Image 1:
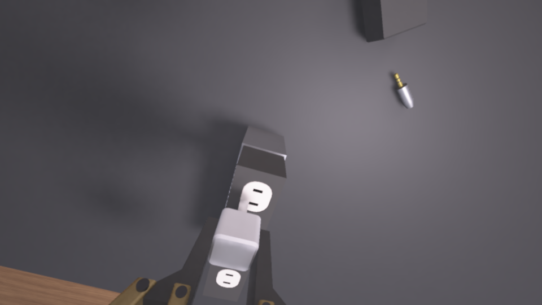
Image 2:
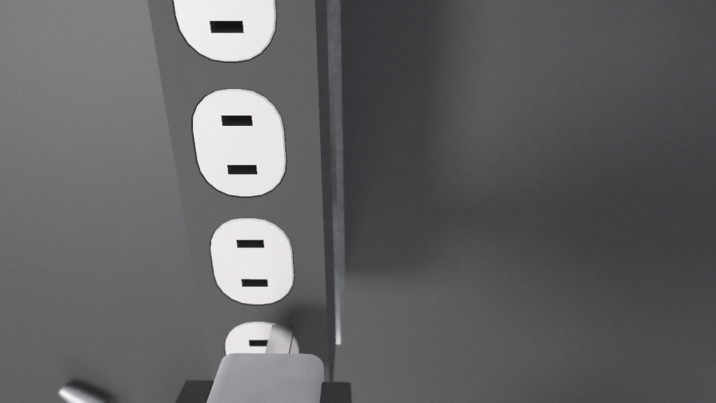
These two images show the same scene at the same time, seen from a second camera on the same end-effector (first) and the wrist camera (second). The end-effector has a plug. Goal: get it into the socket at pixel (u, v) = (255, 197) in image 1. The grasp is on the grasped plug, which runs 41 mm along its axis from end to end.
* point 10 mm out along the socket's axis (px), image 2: (256, 384)
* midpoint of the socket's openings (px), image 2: (263, 359)
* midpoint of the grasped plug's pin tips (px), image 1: (242, 207)
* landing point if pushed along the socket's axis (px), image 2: (286, 335)

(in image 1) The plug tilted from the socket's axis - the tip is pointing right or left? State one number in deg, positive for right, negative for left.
0
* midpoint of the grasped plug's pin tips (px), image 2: (284, 343)

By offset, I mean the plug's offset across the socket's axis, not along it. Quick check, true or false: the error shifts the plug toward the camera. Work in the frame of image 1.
False

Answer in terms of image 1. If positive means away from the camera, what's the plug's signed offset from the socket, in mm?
+8.3 mm
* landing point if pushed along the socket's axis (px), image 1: (242, 204)
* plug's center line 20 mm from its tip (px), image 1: (238, 227)
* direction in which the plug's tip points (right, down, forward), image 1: [0.01, -0.43, 0.90]

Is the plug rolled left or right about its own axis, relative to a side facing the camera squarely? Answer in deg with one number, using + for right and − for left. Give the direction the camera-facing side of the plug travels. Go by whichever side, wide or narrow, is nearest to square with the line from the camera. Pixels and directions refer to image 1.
+5
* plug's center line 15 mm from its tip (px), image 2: (276, 381)
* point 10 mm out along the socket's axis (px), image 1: (254, 206)

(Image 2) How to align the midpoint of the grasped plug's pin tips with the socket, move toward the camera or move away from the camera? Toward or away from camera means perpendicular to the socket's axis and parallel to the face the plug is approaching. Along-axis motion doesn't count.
away

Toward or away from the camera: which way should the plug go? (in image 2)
Away from the camera
